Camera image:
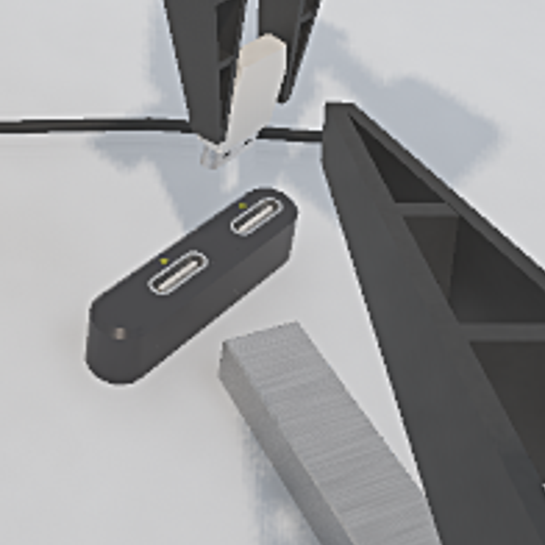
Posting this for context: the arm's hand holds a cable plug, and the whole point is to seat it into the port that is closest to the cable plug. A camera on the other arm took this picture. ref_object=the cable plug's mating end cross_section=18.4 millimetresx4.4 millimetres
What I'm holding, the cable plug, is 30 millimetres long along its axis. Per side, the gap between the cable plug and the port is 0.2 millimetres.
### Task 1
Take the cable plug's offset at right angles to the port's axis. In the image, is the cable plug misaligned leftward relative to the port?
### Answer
No
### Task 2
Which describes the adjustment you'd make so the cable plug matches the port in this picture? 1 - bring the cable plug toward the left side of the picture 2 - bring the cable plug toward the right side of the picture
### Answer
1
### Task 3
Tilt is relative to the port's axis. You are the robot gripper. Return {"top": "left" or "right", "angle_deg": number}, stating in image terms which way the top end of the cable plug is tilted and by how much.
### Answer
{"top": "right", "angle_deg": 5}
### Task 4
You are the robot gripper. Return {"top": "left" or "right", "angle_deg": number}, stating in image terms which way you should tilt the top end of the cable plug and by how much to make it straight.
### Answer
{"top": "left", "angle_deg": 5}
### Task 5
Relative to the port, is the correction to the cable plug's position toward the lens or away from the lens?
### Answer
Away from the lens
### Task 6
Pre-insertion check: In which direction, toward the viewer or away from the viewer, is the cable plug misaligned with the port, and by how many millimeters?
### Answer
Toward the viewer, 5 mm
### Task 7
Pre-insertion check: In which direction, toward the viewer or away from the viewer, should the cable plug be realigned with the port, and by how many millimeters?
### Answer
Away from the viewer, 5 mm
